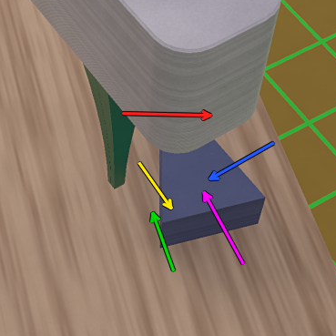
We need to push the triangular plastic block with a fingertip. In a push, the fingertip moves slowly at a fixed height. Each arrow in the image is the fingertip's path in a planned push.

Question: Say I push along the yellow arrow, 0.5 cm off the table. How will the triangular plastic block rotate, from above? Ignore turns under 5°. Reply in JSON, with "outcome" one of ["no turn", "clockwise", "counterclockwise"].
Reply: {"outcome": "counterclockwise"}
